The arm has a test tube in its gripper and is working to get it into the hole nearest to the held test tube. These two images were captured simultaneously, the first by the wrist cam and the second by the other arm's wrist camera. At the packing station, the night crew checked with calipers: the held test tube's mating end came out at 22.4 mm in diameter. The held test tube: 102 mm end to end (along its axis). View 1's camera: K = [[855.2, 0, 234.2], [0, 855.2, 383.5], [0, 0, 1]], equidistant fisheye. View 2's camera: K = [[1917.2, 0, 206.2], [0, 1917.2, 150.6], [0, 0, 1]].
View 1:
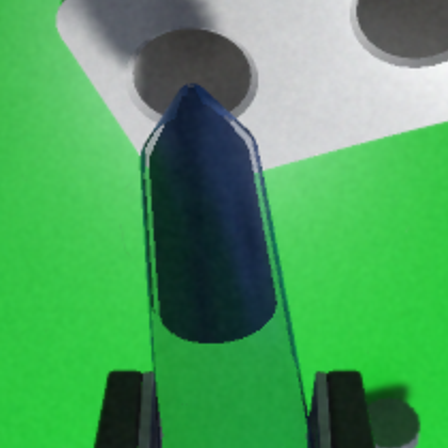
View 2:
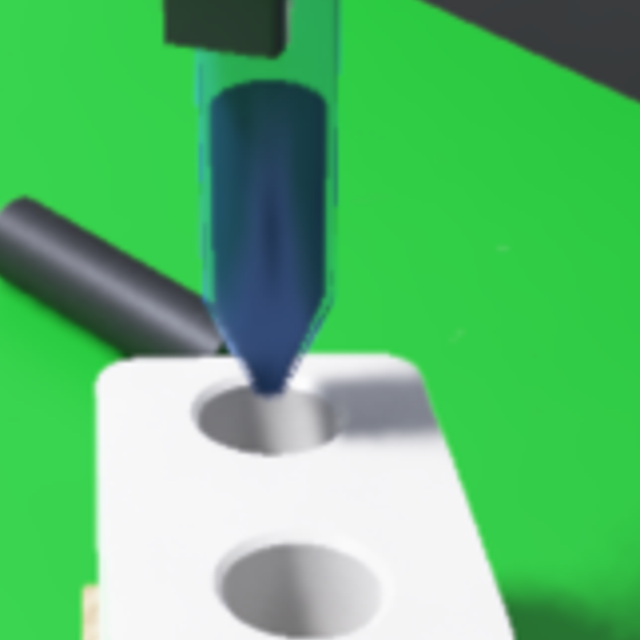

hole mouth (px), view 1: [191, 81]
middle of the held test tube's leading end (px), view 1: [191, 94]
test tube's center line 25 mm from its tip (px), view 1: [201, 176]
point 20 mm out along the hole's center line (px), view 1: [187, 143]
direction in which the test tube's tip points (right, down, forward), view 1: [-0.11, -0.84, 0.54]
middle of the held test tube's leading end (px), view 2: [269, 390]
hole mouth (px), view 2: [268, 412]
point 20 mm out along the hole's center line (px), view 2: [272, 312]
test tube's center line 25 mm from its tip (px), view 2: [268, 270]
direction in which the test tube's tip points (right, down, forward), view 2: [0.02, 0.87, 0.50]
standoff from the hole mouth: 5 mm
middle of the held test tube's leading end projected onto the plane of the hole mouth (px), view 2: [268, 413]
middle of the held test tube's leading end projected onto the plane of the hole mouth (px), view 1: [192, 81]
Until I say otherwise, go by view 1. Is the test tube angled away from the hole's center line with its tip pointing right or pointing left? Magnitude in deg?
6 degrees left
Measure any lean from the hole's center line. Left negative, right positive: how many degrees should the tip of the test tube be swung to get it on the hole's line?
6°
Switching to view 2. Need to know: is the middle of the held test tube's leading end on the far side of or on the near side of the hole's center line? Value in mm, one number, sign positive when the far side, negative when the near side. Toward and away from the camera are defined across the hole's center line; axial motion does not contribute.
0
